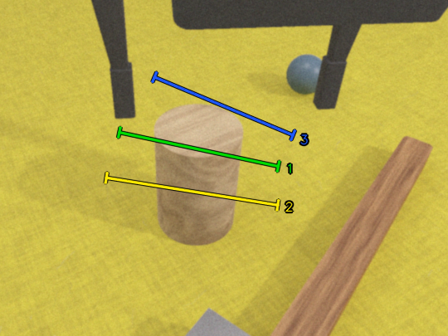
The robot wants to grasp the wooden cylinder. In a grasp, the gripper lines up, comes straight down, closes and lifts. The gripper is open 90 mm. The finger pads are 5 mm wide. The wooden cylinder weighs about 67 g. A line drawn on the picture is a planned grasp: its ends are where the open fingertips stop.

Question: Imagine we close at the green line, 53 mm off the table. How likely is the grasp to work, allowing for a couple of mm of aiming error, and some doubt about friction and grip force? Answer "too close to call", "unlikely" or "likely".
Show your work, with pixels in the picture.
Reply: Open fingertips: (119, 132) and (278, 166)
Way in: clear.
The fingers overlap it by 14 mm from their tips.
Width at the pads: 45 mm
Once gripped, the pads press on it head-on.
Weight: about 67 g
Center of mass: (197, 175), 1 mm horizontally from the middle of where it's gripped
The pads can hold that.
Answer: likely
